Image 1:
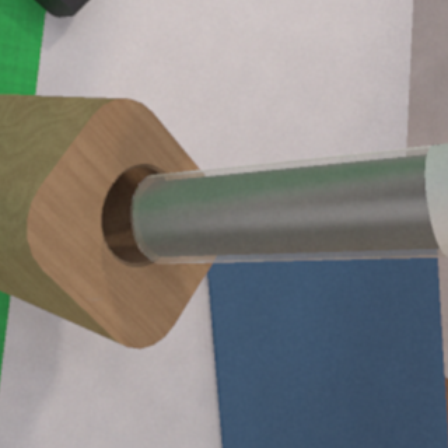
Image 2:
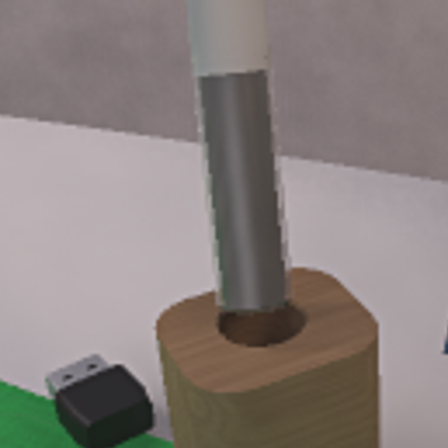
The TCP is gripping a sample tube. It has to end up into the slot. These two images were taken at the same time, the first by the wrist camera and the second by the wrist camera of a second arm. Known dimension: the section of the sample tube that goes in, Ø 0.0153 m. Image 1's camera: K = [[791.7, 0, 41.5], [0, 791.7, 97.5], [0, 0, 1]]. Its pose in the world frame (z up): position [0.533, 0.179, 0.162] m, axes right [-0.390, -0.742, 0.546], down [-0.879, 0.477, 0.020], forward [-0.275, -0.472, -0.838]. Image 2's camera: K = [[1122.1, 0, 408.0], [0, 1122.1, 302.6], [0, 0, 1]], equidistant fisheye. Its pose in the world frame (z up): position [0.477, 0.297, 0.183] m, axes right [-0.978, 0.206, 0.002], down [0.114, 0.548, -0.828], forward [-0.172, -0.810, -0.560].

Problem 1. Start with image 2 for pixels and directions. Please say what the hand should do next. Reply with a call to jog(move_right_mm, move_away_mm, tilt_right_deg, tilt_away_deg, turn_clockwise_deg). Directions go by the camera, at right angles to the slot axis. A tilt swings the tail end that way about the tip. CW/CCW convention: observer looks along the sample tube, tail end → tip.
jog(0.9, 1.4, 1, -20, 0)
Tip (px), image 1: [152, 219]
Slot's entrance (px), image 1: [142, 215]
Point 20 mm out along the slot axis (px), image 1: [223, 233]
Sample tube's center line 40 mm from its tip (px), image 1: [391, 203]
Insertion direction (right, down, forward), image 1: [-0.55, -0.02, 0.84]
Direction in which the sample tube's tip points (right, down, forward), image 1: [-0.77, 0.15, 0.62]
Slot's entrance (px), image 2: [261, 320]
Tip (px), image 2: [255, 304]
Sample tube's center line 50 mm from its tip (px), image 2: [231, 54]
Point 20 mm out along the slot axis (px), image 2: [254, 235]
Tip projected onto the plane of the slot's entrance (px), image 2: [257, 324]
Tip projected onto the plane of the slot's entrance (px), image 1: [134, 215]
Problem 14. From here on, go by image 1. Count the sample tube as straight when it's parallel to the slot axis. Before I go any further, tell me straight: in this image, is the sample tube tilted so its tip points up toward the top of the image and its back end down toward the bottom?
No
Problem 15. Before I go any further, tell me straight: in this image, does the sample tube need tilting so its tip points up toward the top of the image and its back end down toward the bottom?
Yes
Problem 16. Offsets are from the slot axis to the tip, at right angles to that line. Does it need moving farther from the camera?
Yes.
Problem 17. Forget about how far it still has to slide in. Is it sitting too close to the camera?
Yes
